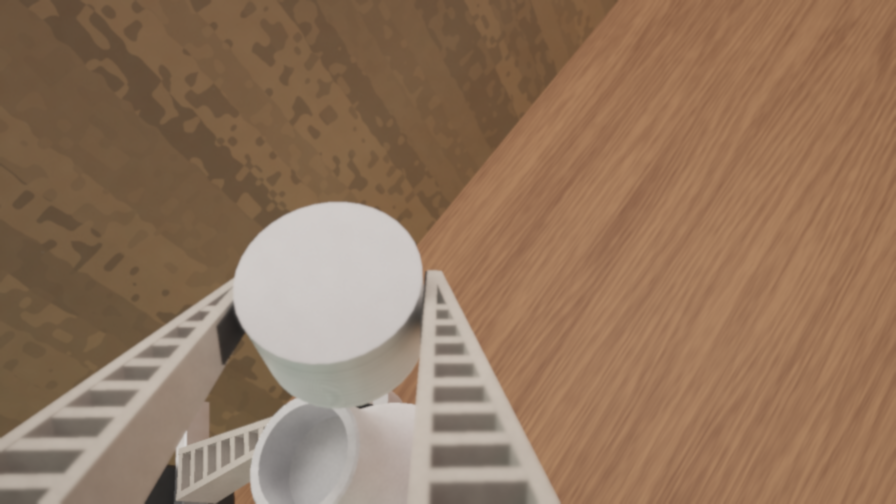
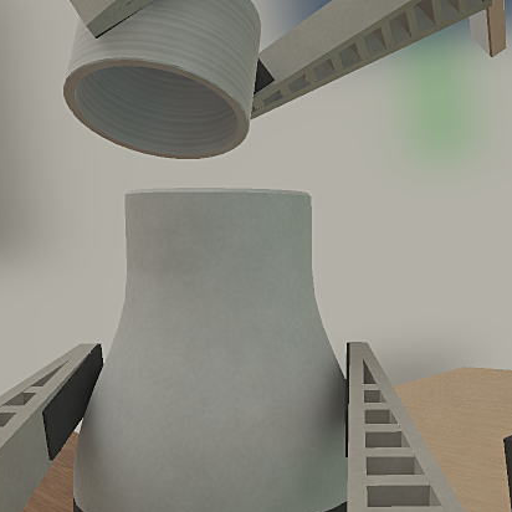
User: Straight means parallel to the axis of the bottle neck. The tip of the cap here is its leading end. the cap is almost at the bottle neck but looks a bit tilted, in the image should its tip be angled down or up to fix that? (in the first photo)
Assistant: its tip should be angled up.

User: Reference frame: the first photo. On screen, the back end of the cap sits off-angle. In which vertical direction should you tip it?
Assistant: Down

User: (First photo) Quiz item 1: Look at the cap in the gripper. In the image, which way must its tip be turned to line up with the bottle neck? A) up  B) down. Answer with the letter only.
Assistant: A

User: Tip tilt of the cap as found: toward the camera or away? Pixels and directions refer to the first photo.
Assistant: As found, the tip is tilted 20.6° away from the camera.

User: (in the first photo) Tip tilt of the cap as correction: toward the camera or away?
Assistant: As correction, the tip should be tilted 20.6° toward the camera.

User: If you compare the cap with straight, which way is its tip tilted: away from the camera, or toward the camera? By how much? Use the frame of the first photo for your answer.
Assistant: Away from the camera, 20.6 degrees

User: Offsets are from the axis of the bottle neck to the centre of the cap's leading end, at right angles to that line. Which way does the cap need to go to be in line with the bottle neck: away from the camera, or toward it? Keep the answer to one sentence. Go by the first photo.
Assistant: It needs to go away from the camera.

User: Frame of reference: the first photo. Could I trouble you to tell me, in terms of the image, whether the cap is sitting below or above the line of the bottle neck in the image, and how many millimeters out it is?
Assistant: Above, 30.8 mm
